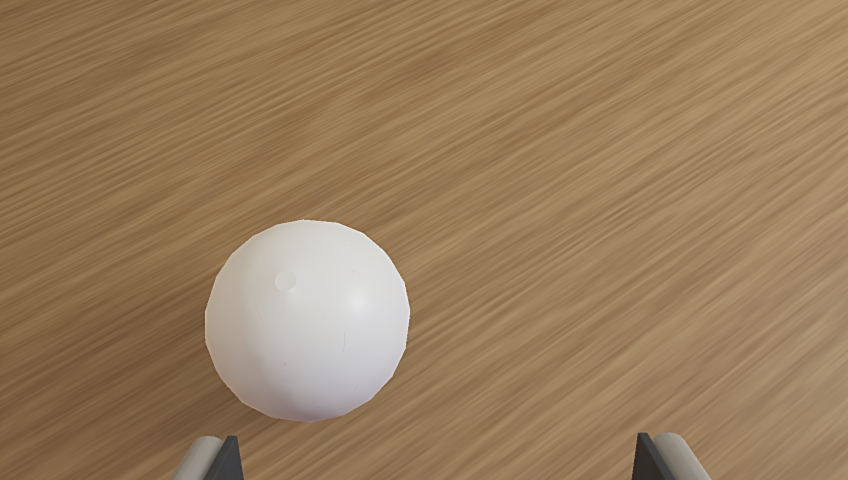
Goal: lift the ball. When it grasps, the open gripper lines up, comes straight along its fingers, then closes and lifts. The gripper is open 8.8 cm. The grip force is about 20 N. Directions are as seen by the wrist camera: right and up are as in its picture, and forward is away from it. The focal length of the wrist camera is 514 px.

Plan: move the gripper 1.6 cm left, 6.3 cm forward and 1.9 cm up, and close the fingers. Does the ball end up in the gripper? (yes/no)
no

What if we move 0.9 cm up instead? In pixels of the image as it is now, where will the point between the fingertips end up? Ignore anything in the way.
(436, 424)

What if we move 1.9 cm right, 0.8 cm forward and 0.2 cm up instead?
(515, 443)

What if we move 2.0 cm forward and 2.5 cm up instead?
(434, 338)

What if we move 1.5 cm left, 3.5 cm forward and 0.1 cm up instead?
(382, 409)
